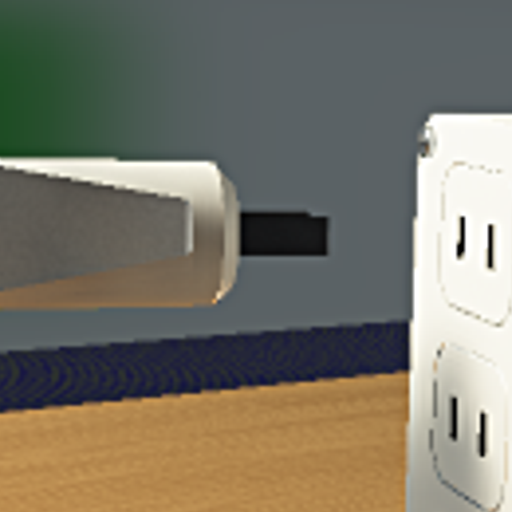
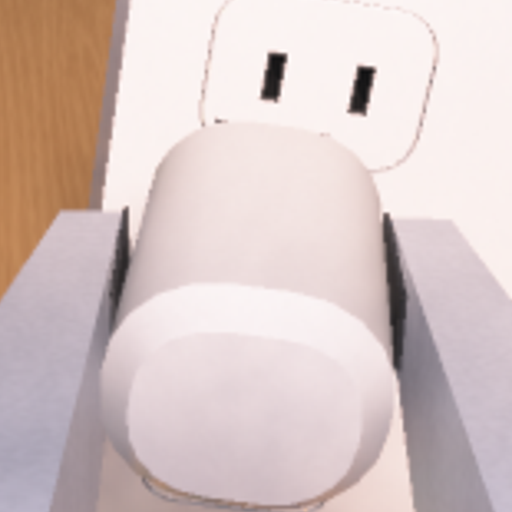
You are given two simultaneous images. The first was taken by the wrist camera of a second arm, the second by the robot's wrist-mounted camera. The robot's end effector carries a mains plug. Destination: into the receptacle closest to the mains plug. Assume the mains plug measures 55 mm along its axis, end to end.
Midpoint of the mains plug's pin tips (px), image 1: (318, 233)
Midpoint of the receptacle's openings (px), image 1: (475, 242)
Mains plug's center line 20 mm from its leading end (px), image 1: (197, 233)
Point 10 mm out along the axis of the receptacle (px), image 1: (420, 243)
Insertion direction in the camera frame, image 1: [0.88, 0.00, 0.48]
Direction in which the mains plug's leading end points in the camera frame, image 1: [0.91, 0.01, 0.42]
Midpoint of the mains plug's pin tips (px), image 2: (269, 148)
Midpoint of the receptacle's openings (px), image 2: (317, 83)
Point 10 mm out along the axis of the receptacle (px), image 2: (321, 113)
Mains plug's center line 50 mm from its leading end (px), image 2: (247, 389)
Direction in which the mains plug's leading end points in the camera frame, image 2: [0.04, -0.39, 0.92]
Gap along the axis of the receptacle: 25.2 mm
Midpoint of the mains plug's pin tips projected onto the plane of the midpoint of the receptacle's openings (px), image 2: (265, 69)
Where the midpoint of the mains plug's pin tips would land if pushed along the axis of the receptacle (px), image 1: (458, 231)

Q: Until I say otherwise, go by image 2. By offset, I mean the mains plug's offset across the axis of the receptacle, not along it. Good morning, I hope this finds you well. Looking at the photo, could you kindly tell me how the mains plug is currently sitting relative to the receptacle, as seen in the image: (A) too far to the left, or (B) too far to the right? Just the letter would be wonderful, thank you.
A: A

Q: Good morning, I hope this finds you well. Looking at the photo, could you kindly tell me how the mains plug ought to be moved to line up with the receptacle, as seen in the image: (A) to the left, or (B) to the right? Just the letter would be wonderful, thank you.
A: B

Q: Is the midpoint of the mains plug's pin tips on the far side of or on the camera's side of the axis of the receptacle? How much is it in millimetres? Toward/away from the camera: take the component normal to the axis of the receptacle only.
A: Camera's side, 2.9 mm

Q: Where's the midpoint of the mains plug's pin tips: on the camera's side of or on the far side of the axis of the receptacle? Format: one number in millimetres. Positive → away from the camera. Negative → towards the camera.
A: -2.9
